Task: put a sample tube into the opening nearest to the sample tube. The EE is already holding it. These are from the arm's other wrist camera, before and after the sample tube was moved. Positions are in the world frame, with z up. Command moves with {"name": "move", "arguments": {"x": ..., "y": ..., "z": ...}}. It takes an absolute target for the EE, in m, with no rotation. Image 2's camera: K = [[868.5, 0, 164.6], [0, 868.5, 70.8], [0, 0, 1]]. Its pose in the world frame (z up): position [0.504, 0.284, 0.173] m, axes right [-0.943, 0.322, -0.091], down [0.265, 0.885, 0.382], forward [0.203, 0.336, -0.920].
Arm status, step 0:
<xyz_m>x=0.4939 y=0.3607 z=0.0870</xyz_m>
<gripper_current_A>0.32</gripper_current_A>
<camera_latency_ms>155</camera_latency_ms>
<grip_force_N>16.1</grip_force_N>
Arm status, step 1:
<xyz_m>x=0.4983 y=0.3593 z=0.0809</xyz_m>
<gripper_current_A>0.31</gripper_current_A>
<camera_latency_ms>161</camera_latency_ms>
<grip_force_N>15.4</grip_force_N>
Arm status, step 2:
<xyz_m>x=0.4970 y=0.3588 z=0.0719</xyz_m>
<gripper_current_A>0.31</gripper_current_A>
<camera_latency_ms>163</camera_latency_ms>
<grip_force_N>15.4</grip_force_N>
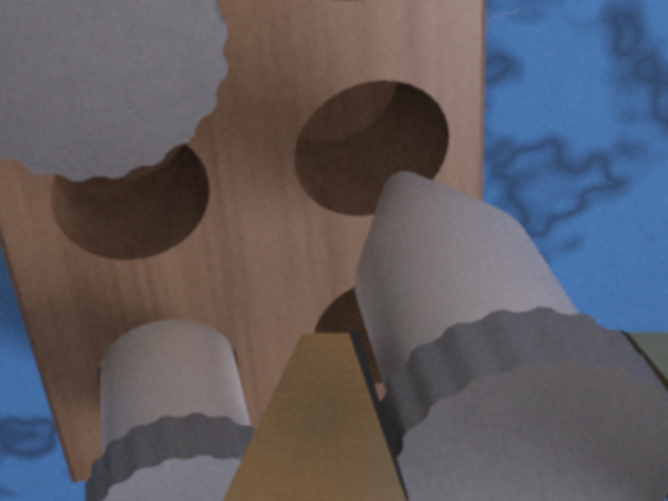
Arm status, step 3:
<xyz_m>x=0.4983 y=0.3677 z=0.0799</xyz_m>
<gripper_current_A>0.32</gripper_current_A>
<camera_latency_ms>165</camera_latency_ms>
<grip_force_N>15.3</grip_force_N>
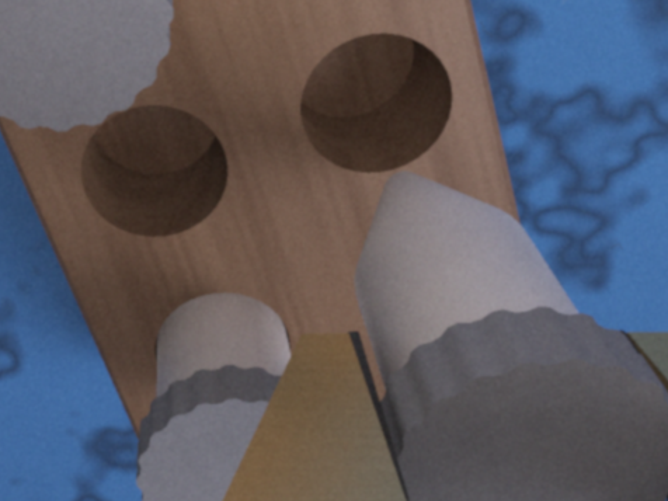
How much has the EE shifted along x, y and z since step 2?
x=0.0013 y=0.0089 z=0.0080

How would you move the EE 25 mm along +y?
{"name": "move", "arguments": {"x": 0.4983, "y": 0.3927, "z": 0.0799}}
